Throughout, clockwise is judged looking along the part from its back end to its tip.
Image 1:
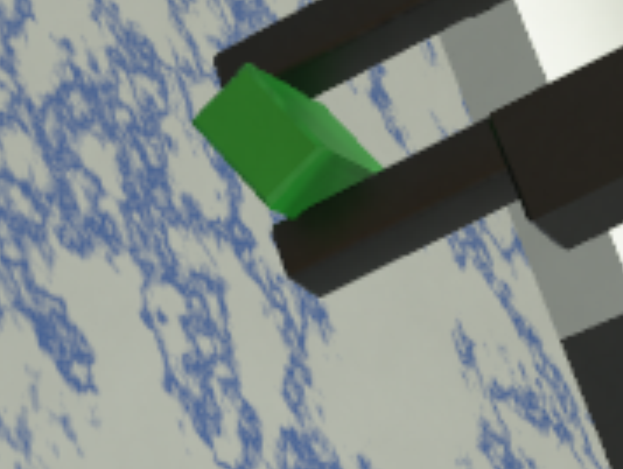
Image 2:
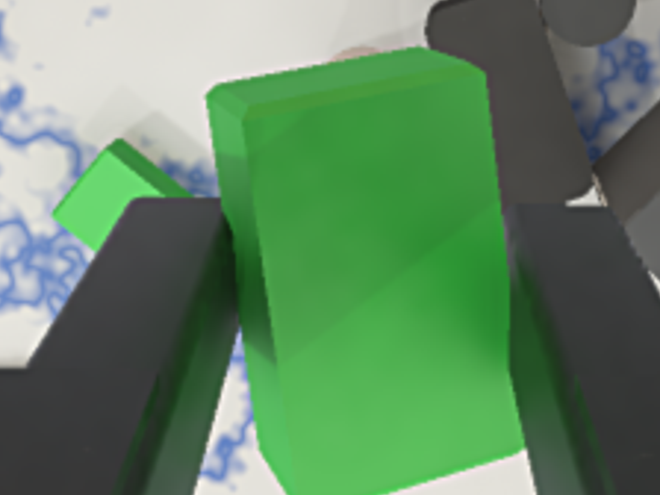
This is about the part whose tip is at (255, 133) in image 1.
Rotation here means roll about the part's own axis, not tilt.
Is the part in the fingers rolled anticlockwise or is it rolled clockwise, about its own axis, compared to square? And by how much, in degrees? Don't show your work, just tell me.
Clockwise, 19°
